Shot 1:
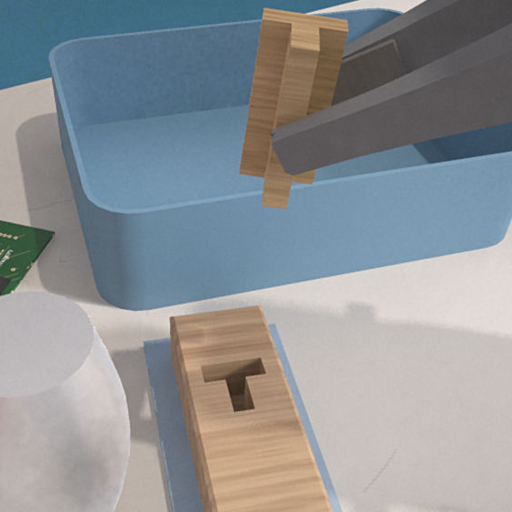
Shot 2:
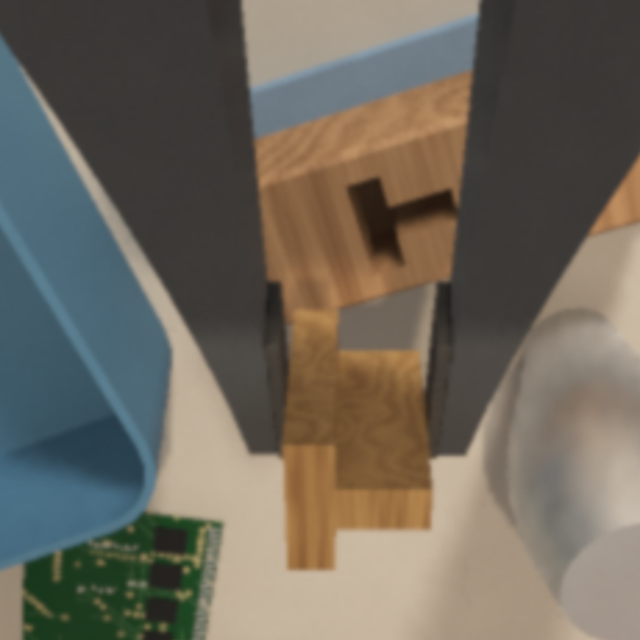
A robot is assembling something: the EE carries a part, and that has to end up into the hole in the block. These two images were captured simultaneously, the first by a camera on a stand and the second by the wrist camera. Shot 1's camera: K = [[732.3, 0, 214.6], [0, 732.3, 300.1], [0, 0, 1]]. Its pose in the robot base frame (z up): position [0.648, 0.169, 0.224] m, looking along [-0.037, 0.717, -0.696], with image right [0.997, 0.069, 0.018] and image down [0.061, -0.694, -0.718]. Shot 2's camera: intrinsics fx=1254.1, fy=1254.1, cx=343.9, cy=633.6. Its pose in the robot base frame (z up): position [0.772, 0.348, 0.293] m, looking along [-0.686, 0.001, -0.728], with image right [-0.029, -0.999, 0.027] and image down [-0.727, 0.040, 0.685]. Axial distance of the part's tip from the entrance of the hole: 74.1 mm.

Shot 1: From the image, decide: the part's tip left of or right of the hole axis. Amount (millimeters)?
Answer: right, 7 mm
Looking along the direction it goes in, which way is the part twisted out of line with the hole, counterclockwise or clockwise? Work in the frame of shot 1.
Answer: It's twisted 17.0° clockwise out of line.
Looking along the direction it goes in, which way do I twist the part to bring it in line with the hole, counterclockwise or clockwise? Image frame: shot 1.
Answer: Twist it 17.0° counterclockwise.
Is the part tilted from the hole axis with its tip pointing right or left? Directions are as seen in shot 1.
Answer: left
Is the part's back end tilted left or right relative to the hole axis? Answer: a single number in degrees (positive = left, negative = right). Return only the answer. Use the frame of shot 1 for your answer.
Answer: -5.0
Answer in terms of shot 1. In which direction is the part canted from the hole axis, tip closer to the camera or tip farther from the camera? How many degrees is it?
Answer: closer, 1.8°
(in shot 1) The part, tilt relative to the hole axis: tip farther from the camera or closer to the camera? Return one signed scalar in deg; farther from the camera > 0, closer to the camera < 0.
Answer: -1.8
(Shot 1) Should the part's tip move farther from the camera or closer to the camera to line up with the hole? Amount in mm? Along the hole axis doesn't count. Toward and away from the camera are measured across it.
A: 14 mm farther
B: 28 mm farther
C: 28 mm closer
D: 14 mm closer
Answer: D
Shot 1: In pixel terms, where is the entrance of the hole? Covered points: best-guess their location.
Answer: [237, 385]
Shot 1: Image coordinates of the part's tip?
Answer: [275, 186]
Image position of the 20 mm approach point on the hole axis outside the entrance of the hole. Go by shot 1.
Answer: [239, 346]
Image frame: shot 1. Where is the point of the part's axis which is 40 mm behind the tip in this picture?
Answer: [301, 52]
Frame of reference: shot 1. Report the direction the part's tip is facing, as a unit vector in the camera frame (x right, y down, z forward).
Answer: [-0.11, 0.73, 0.68]
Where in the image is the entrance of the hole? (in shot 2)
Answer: [407, 217]
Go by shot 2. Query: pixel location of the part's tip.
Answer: [357, 368]
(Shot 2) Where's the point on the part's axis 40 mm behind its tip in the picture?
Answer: [358, 490]
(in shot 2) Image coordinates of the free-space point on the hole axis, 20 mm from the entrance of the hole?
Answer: [413, 259]
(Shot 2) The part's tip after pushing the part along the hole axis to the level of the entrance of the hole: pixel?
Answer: [345, 188]
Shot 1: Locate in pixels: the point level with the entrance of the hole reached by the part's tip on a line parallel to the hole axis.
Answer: [259, 357]
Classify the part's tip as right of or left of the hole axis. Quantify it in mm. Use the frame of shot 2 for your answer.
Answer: left, 13 mm
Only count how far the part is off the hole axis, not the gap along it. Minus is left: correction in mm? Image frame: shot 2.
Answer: 13 mm
